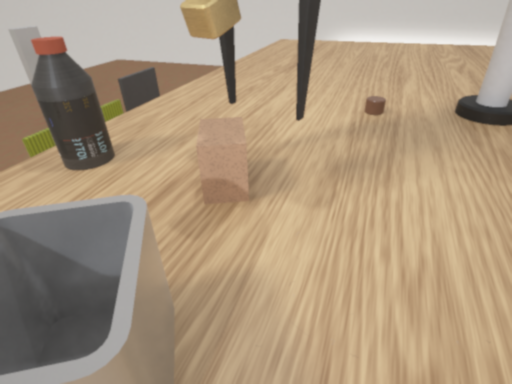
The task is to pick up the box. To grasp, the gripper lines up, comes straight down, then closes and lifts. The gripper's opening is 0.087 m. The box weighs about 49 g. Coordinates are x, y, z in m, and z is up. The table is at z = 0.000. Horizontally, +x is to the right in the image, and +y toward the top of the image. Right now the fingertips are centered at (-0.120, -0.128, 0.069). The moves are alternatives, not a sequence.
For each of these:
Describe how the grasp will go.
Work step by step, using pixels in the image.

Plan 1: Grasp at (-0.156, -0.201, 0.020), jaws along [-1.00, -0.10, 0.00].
Open fingertips: (183, 189) and (272, 183)
Their height above the table: 0.020 m
Way in: clear.
The fingers overlap it by 0.044 m from their tips.
Width at the pads: 0.044 m
Once gripped, the pads press on it head-on.
Weight: about 49 g
Center of mass: (223, 158), 0.034 m horizontally from the middle of where it's gripped
The pads can hold that.
Answer: It's held firmly, and lifts cleanly.

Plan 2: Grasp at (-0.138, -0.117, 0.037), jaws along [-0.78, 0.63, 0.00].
Open fingertips: (221, 127) and (278, 144)
Their height above the table: 0.037 m
Way in: clear.
Between the pads: nothing. They close 0.008 m to the side of it.
Answer: The fingers miss it, and close on air.

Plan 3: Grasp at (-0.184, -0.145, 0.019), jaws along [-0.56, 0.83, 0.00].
Open fingertips: (191, 147) and (226, 176)
Their height above the table: 0.019 m
Way in: a finger hits the box at (220, 137).
Answer: A finger hits the box on the way in.

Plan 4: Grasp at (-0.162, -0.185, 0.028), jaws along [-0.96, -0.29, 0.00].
Open fingertips: (178, 178) and (264, 164)
Their height above the table: 0.028 m
Way in: clear.
The fingers overlap it by 0.036 m from their tips.
Width at the pads: 0.047 m
Once gripped, the pads press on it about 10° from head-on.
Weight: about 49 g
Center of mass: (223, 158), 0.019 m horizontally from the middle of where it's gripped
The pads can hold that.
Answer: It's held firmly, and lifts cleanly.

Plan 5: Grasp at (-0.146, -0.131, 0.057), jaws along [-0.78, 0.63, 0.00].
Open fingertips: (212, 115) and (272, 132)
Their height above the table: 0.057 m
Way in: clear.
The fingers overlap it by 0.007 m from their tips.
They meet a corner or a slope.
That's too steep for friction to hold.
Answer: It slips out as the fingers close.
